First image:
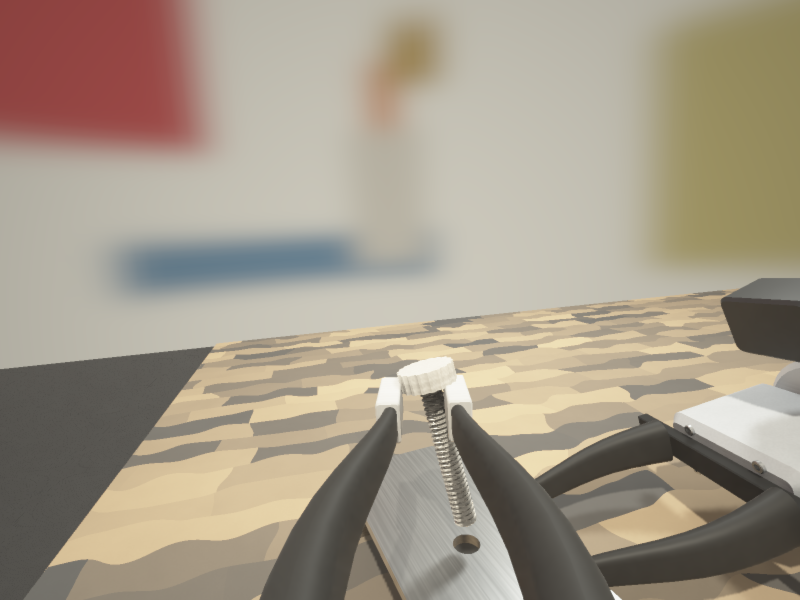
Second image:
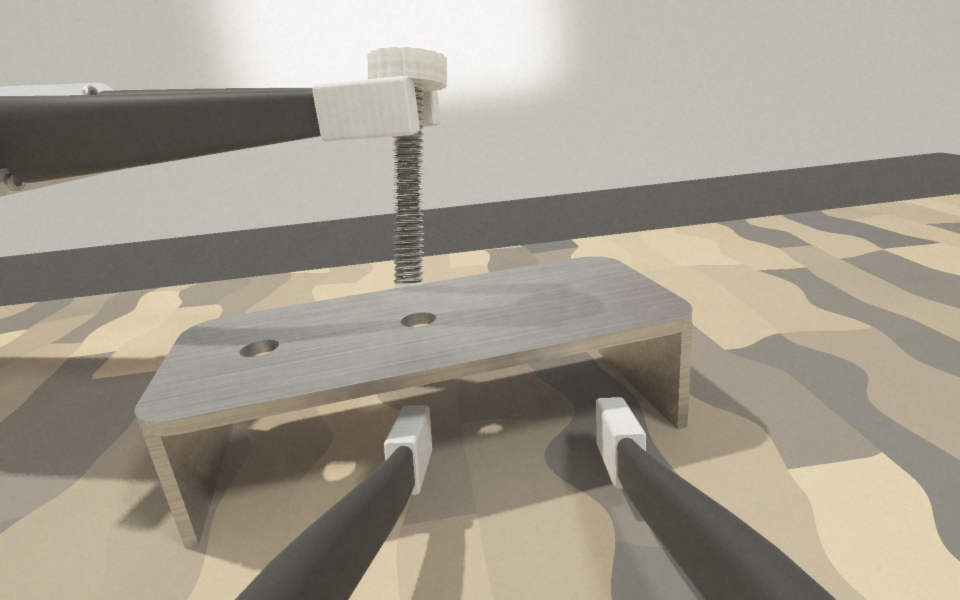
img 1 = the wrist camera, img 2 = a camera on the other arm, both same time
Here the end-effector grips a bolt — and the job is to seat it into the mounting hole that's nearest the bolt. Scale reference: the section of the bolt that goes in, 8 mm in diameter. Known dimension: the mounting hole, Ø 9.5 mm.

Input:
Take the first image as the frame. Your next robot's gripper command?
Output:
Tilt the bolt's tail end 12.5° right and 2.9° toward the camera, pivoting on its tip. Shift the bolt 1.3 mm away from the camera. Then guide it straight in.
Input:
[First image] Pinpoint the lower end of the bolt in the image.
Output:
(465,520)
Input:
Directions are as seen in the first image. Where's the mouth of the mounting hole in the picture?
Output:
(466,543)
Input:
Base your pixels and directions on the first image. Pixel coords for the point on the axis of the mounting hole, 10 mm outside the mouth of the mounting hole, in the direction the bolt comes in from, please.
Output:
(465,517)
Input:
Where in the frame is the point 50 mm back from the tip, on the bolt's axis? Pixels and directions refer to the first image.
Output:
(428,381)
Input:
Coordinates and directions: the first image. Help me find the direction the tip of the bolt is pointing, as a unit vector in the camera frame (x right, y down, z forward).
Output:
[0.26, 0.96, 0.07]
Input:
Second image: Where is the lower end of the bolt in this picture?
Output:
(408,284)
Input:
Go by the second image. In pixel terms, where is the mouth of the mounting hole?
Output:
(418,319)
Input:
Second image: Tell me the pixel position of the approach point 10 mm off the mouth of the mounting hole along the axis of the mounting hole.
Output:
(413,284)
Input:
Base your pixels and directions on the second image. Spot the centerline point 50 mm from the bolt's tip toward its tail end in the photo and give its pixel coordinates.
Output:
(407,80)
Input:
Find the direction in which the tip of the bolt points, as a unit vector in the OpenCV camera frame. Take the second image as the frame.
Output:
[-0.02, 0.98, 0.18]
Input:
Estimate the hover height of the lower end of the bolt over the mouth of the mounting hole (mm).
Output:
10.0 mm
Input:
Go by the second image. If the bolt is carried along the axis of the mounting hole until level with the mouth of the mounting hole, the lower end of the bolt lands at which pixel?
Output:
(413,319)
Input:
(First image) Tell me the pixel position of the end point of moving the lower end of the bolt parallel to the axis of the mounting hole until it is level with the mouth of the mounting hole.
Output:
(466,546)
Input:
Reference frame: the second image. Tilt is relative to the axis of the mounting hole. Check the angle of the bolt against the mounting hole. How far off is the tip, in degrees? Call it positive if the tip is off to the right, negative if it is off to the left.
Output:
-7.8°
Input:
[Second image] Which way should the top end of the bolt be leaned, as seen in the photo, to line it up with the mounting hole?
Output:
Left
